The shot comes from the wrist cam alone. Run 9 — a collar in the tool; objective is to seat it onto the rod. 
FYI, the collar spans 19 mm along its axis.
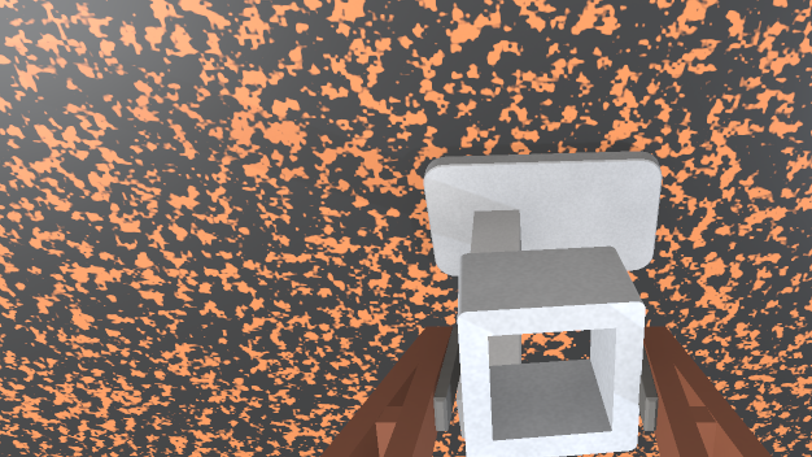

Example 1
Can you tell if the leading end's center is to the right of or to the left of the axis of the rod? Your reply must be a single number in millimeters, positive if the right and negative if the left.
9.0

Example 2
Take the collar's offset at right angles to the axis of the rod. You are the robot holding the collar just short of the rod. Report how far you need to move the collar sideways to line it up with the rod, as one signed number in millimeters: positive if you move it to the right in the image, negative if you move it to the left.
-9.0 mm

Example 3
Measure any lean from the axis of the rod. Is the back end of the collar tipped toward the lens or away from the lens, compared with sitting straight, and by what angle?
Toward the lens, 15°

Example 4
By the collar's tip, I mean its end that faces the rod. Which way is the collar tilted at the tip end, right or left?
Left

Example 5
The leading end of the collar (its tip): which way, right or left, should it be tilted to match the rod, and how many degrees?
Right, 4°

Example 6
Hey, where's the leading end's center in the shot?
x=539, y=318

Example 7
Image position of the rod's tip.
x=490, y=418

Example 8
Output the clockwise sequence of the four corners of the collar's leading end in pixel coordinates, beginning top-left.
x=458, y=253, x=616, y=245, x=611, y=376, x=467, y=386

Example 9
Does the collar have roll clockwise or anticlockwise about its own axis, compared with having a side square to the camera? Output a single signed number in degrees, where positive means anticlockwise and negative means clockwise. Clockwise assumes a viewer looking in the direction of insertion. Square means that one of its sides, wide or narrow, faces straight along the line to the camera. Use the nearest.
-9

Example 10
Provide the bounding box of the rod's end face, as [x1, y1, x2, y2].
[456, 397, 522, 438]

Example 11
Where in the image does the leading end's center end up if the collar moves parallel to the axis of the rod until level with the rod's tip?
x=538, y=280

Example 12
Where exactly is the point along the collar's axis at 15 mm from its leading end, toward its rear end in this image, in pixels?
x=549, y=370

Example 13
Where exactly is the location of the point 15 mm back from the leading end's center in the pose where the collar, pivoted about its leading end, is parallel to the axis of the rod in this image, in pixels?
x=541, y=390

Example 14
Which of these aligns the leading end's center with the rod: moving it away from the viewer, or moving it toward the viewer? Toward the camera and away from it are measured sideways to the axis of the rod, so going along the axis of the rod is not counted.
away
